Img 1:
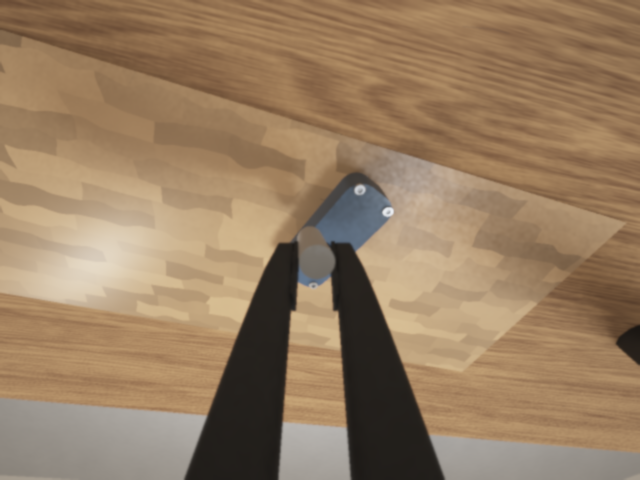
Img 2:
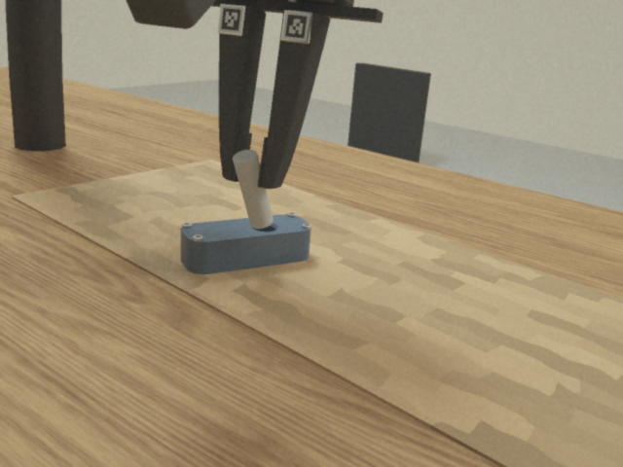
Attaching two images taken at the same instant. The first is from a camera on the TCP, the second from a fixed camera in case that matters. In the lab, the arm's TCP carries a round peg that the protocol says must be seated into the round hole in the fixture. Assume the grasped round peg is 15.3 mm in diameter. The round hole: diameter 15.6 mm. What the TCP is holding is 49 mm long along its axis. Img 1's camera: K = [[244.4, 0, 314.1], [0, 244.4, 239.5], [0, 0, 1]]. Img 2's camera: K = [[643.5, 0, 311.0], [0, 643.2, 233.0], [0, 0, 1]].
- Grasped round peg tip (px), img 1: (309, 238)
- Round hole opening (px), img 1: (320, 251)
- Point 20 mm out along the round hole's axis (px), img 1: (321, 269)
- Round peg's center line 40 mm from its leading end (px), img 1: (315, 256)
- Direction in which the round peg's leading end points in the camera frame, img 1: [-0.08, -0.21, 0.97]
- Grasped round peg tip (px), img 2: (261, 221)
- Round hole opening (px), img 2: (264, 226)
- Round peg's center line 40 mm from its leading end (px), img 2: (248, 169)
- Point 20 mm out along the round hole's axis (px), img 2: (266, 198)
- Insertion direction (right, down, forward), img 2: [-0.07, 0.93, 0.36]
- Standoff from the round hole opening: 10.6 mm
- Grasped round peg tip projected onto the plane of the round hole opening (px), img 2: (260, 236)
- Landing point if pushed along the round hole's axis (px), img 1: (310, 229)

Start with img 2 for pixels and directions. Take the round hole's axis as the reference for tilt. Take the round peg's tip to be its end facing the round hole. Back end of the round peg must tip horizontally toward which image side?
Right

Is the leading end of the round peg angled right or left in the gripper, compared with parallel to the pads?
Right

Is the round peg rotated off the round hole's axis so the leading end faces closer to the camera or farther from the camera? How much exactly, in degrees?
Farther, 15.8°

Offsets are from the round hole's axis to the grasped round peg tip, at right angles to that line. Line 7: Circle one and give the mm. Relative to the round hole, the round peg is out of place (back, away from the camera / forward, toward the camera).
Forward, toward the camera, 18.6 mm

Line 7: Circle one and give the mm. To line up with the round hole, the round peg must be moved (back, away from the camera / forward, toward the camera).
Back, away from the camera, 18.6 mm

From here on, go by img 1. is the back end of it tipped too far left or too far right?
right

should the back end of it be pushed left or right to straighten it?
left
